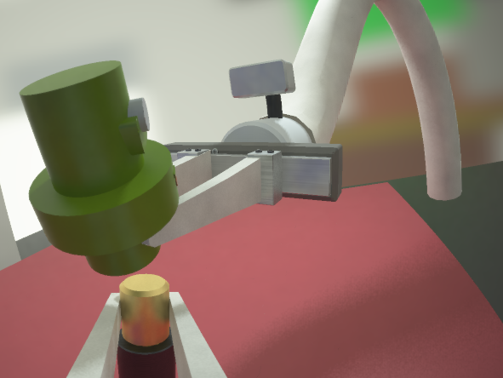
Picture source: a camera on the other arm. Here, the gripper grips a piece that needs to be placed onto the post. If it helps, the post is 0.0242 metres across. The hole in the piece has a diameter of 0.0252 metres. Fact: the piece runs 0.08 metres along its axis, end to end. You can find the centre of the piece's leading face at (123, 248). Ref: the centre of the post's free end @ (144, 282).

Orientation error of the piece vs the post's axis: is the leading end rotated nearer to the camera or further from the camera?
Further
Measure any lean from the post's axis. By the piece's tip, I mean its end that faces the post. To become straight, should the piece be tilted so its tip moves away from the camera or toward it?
It should be tilted so its tip moves toward the camera.
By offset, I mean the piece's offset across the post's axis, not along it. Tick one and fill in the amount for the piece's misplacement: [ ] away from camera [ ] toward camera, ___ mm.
Toward camera, 3.4 mm
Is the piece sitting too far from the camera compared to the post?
No
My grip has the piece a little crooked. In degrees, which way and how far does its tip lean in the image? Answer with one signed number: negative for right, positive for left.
-11°
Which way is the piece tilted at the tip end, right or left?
Right
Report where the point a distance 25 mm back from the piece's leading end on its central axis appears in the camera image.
(108, 204)
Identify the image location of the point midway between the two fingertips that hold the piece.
(109, 225)
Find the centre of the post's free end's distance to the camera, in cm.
16.3 cm
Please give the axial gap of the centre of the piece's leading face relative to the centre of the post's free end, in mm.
18.9 mm
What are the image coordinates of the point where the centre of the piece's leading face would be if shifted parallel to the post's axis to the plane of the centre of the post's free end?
(125, 285)
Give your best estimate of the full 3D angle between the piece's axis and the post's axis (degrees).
25°
